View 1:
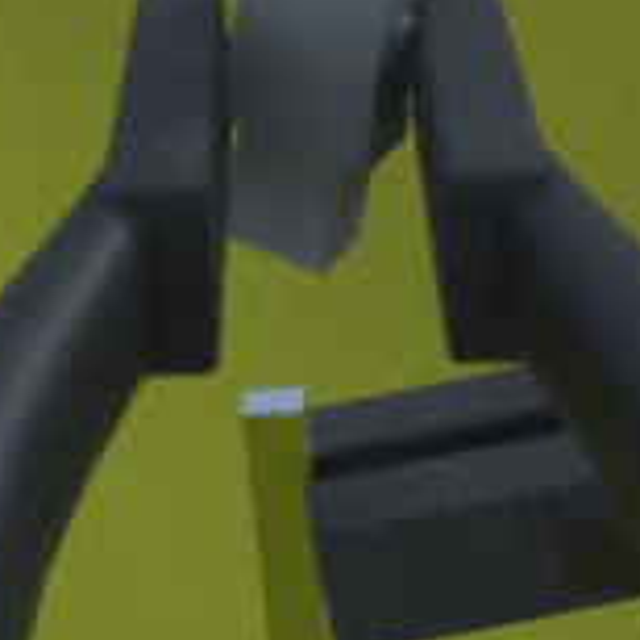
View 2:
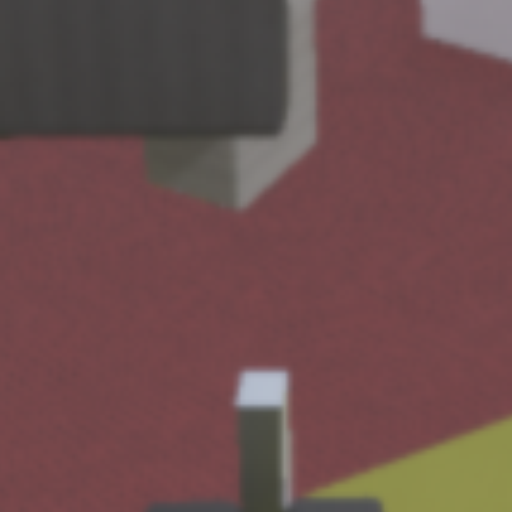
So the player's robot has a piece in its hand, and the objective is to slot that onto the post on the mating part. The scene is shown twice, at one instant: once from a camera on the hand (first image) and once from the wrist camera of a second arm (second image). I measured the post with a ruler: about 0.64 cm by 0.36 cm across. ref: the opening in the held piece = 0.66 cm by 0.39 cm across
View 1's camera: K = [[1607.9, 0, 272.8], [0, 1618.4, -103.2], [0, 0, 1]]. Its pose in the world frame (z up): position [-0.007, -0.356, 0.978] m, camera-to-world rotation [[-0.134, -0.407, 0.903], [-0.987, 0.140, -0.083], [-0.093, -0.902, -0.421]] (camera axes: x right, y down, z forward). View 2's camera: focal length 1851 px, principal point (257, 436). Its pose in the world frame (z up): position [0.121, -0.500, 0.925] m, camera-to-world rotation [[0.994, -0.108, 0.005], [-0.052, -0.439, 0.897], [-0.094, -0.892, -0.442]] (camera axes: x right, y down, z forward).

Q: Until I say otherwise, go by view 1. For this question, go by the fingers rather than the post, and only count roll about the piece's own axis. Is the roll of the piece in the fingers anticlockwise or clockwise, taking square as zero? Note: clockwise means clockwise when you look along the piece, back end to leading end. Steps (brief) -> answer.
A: Across its leading end, its midline runs from (241, 217) to (342, 259)
Square in the fingers, that would run from (234, 230) to (348, 244)
So it's rolled about 28° clockwise
So: clockwise
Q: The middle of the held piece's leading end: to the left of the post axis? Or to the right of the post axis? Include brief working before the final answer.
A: Leading end at (291, 237), post at (272, 401)
Gap along the axis ≈ 20.2 mm
Pushed straight on, it lands at (308, 406)
Its miss has a component of 34.3 px to the right
Scale that way ≈ 9.72 px/mm
Offset = 34.3 / 9.72 = 3.5 mm
So: right
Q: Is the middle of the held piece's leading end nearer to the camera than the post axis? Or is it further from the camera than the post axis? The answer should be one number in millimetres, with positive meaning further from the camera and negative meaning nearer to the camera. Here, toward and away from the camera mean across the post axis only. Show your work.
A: View 1: leading end at (291, 237), post at (272, 401)
View 2: leading end at (232, 162), post at (262, 388)
Let g be the gap along the axis, d the offset away from view 1's camera, and s the offset to the right in view 1
s ≈ 3.5 mm
In view 1 it looks 14.9 mm out along the axis: 0.78 g + 0.62 d - 0.01 s = 14.9
In view 2 it looks -1.6 mm across the axis (right is positive): 1.0 d - 0.03 s = -1.6
Solving: g = 20.3 mm, d = -1.5 mm
So: -1.5
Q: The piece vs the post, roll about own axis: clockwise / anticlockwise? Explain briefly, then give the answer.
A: Across its leading end, its midline runs from (241, 217) to (342, 259)
Matched to the post, that would run from (234, 230) to (348, 244)
So it's rolled about 28° clockwise
So: clockwise
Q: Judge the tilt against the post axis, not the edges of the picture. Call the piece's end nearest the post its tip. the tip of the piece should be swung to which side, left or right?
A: right
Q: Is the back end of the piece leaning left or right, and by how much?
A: Right, 13°
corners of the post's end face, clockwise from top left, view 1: (242, 391), (303, 387), (303, 410), (241, 414)
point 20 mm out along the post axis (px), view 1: (254, 235)
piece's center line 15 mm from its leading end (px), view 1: (313, 102)
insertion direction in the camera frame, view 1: [0.09, 0.93, 0.36]
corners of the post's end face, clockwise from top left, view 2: (243, 371), (286, 371), (281, 405), (236, 405)
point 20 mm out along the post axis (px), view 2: (253, 150)
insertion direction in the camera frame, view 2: [0.03, 0.89, 0.45]
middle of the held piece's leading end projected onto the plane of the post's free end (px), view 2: (242, 407)
